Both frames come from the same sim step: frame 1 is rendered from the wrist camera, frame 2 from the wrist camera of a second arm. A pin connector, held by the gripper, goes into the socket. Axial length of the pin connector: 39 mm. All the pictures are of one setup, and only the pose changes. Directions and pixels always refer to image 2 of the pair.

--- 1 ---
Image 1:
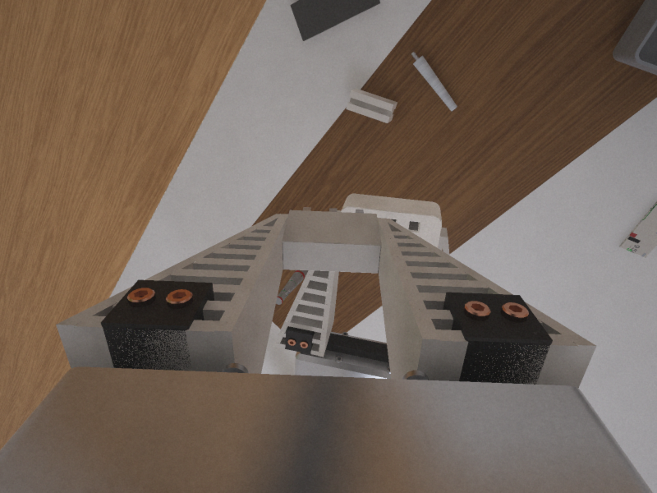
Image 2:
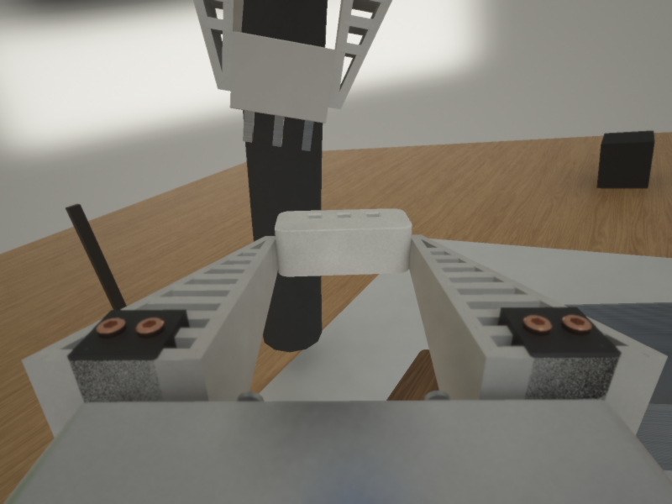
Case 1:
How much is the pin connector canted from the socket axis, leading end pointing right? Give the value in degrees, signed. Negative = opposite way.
-9.5
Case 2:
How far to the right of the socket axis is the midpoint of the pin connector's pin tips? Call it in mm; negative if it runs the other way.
-26.2
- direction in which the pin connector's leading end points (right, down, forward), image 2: [-0.16, 0.88, 0.45]

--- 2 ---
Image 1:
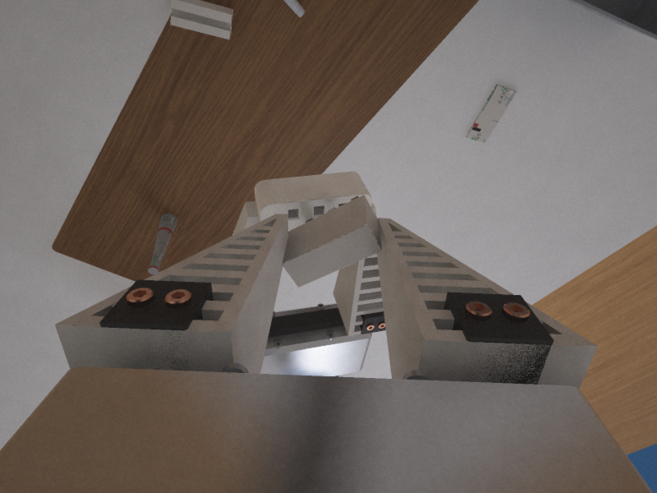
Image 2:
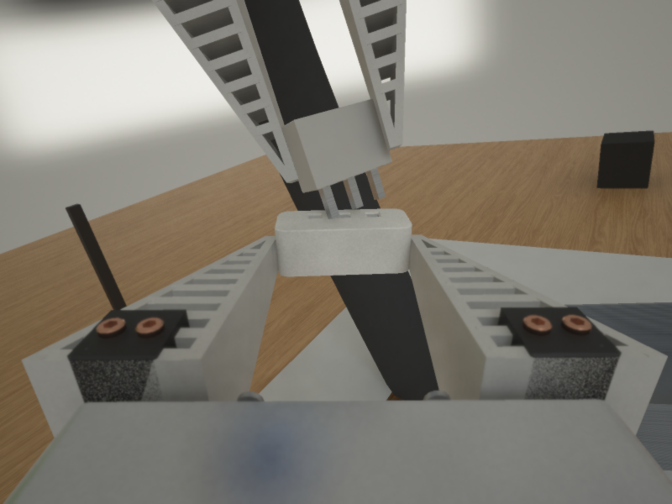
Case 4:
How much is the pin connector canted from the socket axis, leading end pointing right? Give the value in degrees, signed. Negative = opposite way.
17.7
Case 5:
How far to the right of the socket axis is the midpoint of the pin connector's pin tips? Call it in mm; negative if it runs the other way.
5.8
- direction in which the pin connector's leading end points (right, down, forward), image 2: [0.31, 0.92, 0.23]

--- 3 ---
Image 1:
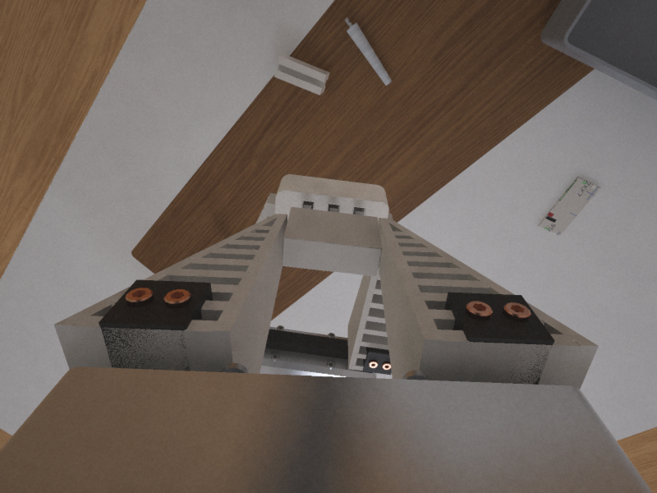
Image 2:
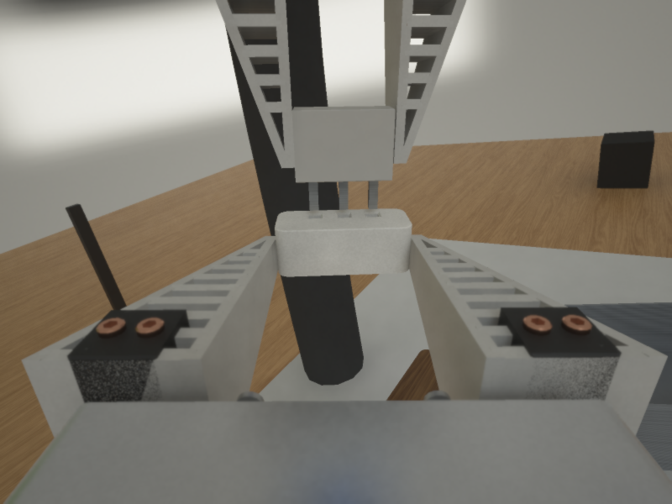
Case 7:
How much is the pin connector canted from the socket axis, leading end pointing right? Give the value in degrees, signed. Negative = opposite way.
0.0
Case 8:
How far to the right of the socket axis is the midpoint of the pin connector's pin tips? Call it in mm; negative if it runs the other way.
0.0
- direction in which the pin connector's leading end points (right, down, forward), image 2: [0.01, 0.91, 0.42]

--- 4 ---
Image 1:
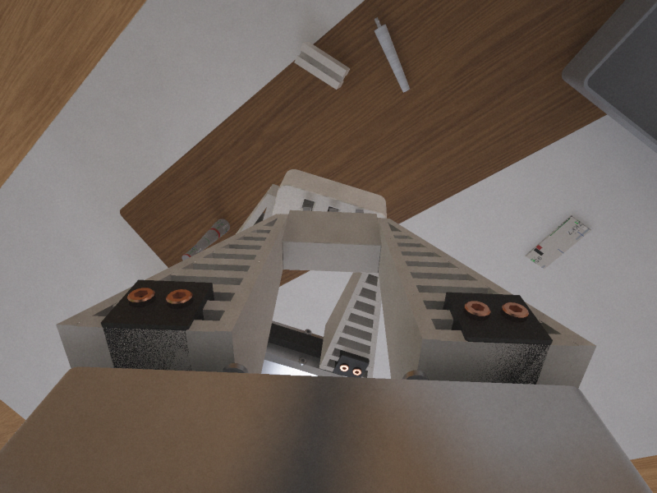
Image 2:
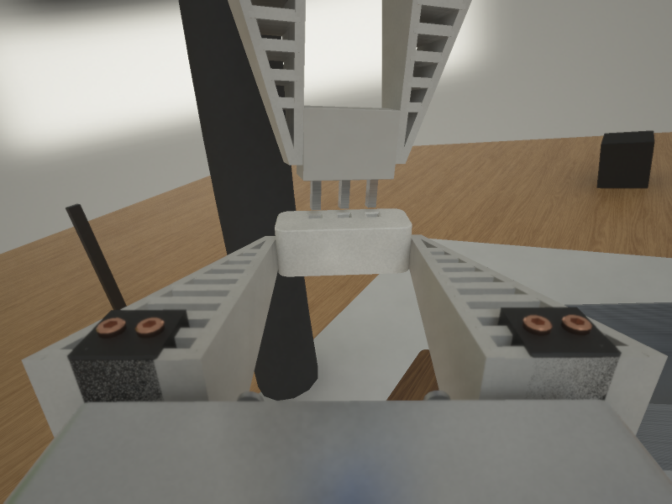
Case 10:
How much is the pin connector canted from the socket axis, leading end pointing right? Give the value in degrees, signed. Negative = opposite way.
-3.2
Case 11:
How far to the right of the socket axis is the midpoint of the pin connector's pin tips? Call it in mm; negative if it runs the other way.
-0.1
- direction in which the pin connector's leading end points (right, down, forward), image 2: [-0.05, 0.92, 0.39]
